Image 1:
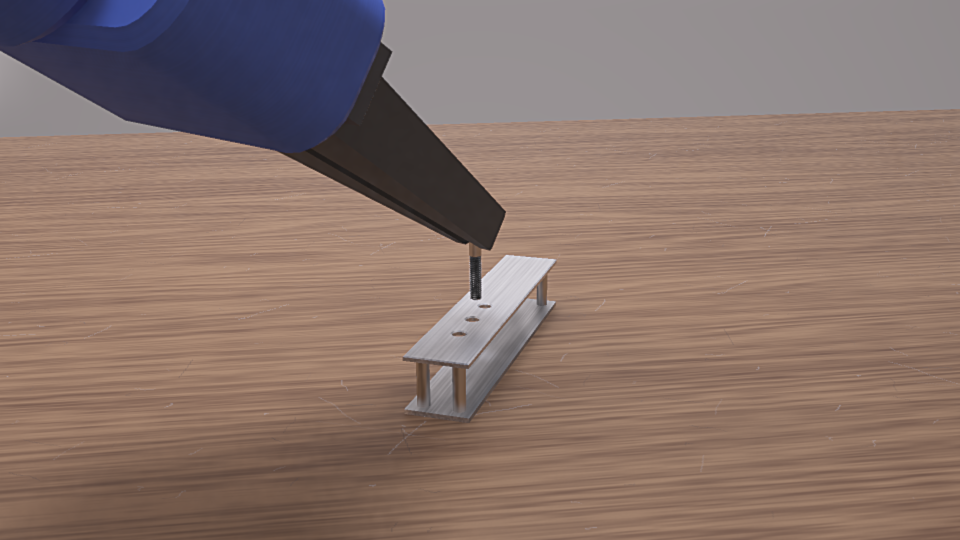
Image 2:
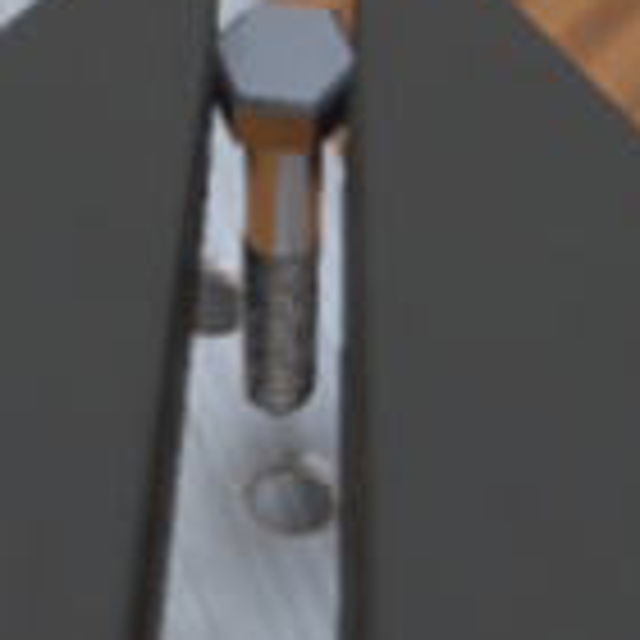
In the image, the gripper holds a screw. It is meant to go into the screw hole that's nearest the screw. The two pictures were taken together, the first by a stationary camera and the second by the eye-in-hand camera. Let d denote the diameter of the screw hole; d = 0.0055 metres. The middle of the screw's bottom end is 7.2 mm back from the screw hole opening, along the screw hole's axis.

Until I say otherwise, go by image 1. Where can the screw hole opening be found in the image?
(472, 319)

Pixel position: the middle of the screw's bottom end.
(475, 298)

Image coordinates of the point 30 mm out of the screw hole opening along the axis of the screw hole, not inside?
(471, 246)

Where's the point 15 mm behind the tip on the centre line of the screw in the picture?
(475, 262)

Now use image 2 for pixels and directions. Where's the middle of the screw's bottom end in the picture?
(278, 385)

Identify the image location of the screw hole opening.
(295, 493)

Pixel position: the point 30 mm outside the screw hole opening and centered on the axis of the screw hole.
(315, 236)

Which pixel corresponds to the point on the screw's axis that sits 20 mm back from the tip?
(281, 201)

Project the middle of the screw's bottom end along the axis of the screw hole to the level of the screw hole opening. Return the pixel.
(274, 442)

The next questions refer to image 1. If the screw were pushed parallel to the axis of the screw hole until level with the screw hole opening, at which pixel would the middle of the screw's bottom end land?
(476, 315)

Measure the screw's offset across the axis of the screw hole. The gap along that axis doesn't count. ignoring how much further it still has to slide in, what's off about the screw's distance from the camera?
it's too far

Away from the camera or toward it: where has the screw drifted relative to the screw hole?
Away from it

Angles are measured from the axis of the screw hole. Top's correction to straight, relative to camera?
2° toward the camera.

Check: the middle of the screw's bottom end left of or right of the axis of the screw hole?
right

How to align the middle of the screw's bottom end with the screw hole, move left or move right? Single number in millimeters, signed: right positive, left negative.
-1.4
